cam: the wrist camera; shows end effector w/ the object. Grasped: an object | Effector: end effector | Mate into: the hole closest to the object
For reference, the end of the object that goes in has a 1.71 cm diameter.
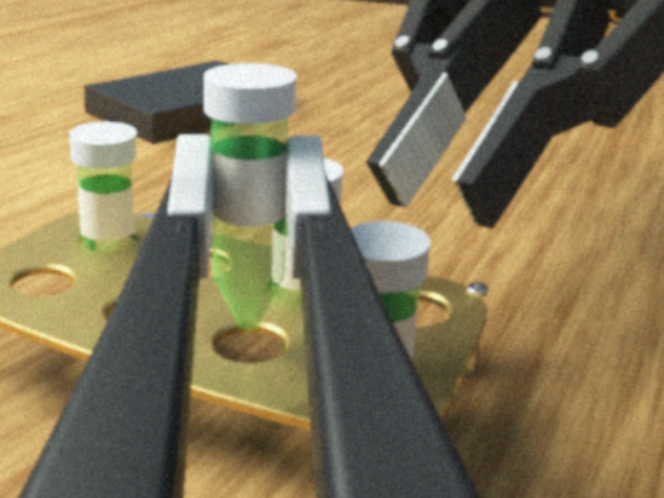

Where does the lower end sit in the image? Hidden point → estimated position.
(248,326)
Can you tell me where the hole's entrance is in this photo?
(249,341)
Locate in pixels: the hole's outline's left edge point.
(212,341)
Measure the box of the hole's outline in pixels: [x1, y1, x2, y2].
[213, 323, 286, 361]
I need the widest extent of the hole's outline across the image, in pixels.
73 px
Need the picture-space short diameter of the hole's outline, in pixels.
38 px
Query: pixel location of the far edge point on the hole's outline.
(249,323)
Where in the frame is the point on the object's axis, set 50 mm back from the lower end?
(249,139)
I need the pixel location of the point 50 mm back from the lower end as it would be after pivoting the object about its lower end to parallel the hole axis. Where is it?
(248,139)
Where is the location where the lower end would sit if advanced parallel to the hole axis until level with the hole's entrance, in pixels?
(248,349)
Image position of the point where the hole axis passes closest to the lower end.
(249,319)
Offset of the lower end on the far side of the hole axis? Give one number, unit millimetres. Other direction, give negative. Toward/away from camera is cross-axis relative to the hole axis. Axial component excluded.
-3.8
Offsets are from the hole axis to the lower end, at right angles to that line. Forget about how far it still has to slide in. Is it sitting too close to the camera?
Yes
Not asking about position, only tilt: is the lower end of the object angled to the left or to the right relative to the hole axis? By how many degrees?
left, 0.3°
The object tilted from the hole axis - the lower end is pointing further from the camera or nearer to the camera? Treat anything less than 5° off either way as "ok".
ok
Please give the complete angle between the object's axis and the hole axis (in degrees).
0.3°
